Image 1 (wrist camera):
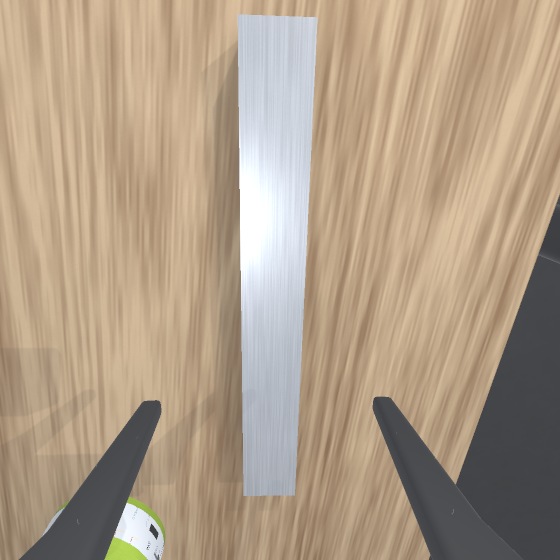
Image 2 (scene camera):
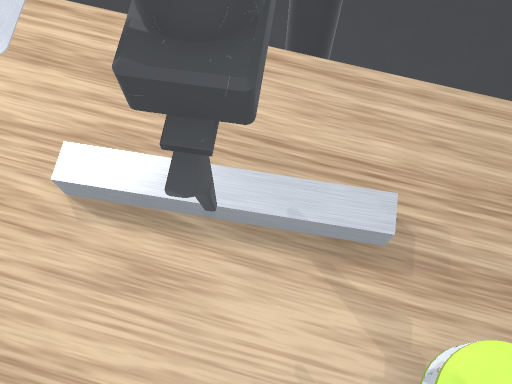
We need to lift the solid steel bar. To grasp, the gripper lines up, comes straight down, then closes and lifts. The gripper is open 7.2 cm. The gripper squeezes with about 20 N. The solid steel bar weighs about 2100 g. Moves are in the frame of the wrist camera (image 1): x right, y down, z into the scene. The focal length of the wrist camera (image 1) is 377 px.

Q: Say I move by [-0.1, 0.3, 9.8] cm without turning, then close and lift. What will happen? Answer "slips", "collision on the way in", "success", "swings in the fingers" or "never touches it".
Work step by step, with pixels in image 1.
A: Open fingertips: [211, 356] and [331, 354]
Their height above the table: 1.2 cm
Way in: clear.
The fingers overlap it by 2.0 cm from their tips.
Width at the pads: 3.2 cm
Once gripped, the pads press on it head-on.
Weight: about 2100 g
Center of mass: [272, 296], 4.0 cm horizontally from the middle of where it's gripped
That's more twist than the pads can resist.
Answer: swings in the fingers

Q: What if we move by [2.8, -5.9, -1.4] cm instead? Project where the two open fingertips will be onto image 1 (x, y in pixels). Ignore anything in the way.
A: [238, 225] and [474, 224]

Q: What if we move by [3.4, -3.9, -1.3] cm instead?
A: [261, 292] and [494, 290]

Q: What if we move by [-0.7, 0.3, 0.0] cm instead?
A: [141, 415] and [353, 411]

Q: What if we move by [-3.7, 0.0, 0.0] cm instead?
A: [51, 407] and [265, 403]

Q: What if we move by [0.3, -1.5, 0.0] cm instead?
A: [171, 363] and [382, 360]

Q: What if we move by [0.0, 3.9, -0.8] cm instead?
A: [152, 540] and [379, 533]

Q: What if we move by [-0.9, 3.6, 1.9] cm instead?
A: [153, 483] and [338, 478]

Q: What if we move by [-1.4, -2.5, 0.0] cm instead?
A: [120, 332] and [332, 330]
